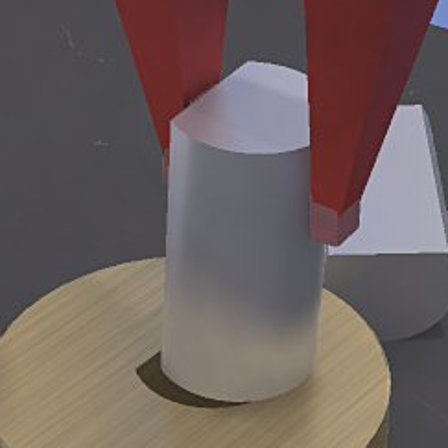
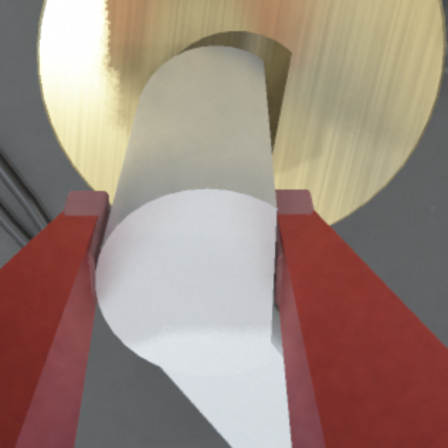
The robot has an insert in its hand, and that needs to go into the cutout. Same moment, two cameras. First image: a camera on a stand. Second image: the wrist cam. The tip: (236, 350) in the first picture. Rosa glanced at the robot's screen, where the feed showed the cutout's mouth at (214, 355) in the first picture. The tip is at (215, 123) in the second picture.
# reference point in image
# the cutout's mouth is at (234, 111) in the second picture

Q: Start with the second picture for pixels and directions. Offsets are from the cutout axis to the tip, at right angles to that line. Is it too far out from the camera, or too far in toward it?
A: Too far out from the camera, 2.1 mm.
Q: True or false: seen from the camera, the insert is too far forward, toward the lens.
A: False
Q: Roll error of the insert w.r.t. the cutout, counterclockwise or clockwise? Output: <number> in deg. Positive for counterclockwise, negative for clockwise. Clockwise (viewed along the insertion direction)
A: 8
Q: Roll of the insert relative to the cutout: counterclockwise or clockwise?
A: Counterclockwise
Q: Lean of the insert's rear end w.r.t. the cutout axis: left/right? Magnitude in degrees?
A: Left, 2°
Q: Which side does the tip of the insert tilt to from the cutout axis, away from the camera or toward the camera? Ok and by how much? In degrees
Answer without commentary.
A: Toward, 2°
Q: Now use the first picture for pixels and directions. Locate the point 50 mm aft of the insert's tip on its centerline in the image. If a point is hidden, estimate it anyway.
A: (248, 169)
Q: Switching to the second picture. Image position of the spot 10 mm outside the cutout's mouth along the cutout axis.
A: (235, 127)
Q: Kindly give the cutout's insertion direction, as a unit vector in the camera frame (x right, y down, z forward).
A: [0.04, -0.50, 0.86]
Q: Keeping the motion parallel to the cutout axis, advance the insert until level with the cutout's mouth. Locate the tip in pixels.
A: (215, 121)
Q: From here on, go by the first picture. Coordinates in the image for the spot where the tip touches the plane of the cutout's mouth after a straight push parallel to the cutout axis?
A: (236, 355)
